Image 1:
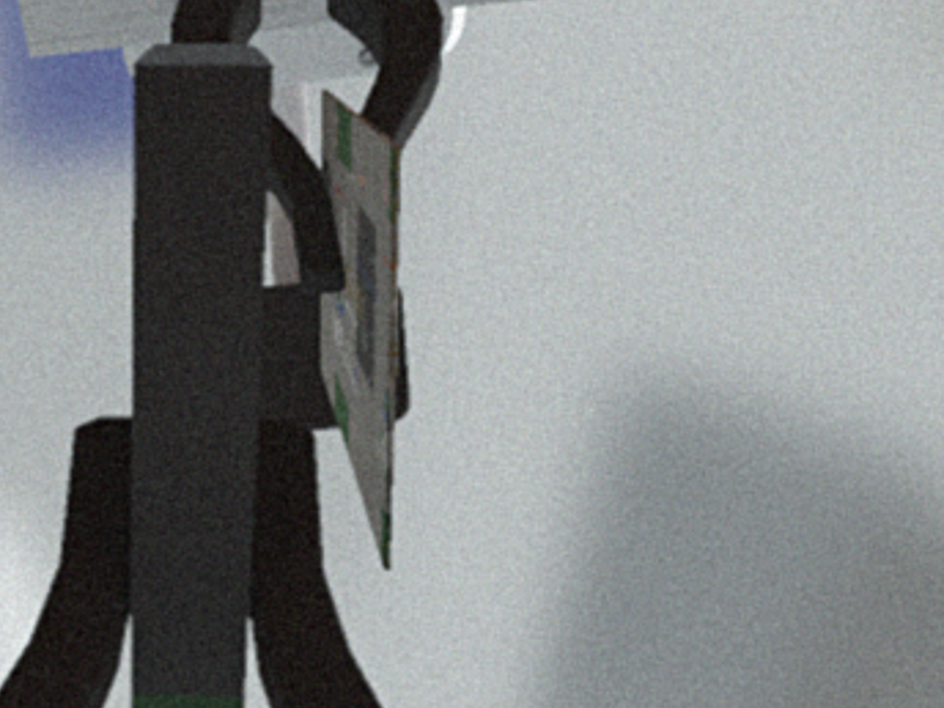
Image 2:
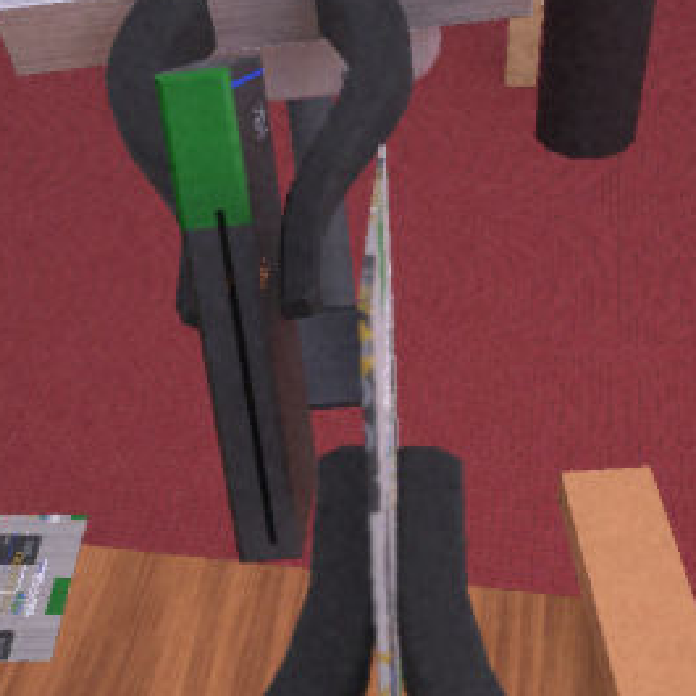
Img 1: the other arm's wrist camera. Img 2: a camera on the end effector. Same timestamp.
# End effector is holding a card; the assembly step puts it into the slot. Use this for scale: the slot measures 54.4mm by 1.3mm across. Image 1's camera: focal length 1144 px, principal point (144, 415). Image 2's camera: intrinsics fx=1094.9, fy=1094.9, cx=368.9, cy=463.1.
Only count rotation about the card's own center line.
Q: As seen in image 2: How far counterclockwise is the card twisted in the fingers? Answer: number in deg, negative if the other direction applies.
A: 3
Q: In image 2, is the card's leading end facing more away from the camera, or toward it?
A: Away
